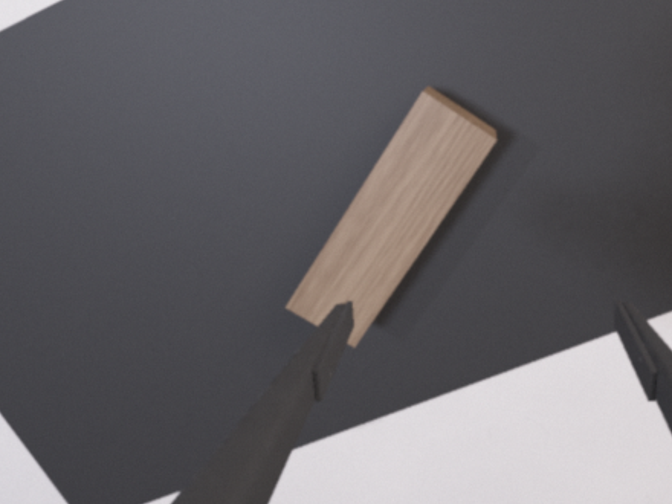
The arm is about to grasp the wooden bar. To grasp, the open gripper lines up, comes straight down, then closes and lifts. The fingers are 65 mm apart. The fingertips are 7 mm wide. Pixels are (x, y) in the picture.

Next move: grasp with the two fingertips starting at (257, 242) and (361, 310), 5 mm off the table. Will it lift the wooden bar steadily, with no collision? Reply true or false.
false
